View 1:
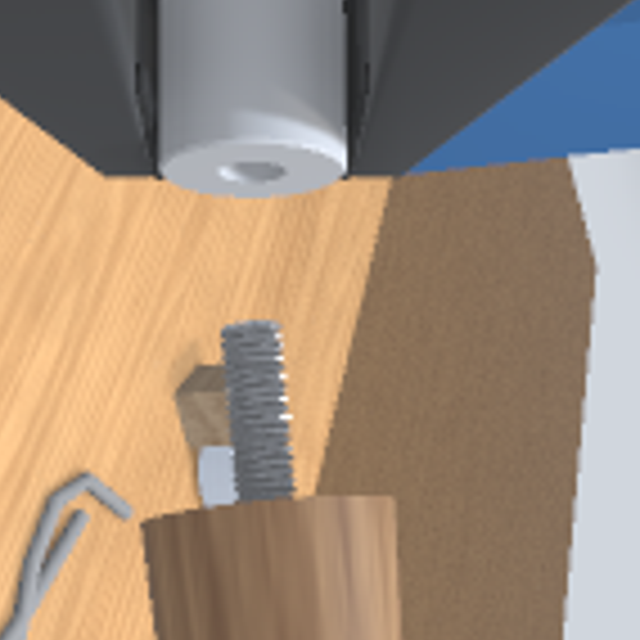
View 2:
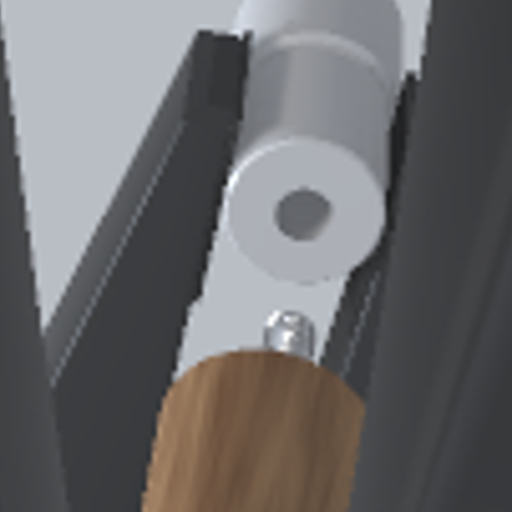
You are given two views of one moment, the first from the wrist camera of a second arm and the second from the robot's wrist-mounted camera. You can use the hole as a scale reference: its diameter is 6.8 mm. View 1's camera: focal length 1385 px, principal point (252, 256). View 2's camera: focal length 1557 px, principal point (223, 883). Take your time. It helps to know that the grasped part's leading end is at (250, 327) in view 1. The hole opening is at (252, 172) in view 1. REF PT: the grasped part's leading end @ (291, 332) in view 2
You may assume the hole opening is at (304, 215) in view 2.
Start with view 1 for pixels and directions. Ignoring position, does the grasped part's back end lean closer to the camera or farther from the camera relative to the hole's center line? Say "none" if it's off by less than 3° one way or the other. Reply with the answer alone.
none
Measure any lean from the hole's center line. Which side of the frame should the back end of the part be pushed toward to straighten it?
Left
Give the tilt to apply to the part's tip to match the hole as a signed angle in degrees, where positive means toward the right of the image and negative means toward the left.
+5°
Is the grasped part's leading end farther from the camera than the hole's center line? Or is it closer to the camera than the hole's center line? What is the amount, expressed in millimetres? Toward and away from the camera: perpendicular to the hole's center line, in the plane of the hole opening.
3.5 mm closer
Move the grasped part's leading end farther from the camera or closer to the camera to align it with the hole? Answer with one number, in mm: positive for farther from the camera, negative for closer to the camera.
3.5
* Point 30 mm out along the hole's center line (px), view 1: (254, 476)
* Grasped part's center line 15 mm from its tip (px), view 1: (265, 486)
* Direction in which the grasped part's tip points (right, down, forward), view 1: [-0.09, -0.96, 0.27]
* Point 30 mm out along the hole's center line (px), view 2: (289, 389)
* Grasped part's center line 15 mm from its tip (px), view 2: (270, 423)
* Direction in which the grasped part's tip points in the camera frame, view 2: [0.17, -0.84, 0.52]
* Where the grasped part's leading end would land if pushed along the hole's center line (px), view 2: (299, 241)
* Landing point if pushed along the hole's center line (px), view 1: (249, 161)
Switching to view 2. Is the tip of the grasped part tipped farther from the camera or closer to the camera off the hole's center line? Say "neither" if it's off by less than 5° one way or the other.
neither
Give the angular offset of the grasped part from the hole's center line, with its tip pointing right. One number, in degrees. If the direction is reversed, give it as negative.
5
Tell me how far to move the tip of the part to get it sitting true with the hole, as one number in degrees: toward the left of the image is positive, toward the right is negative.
5°
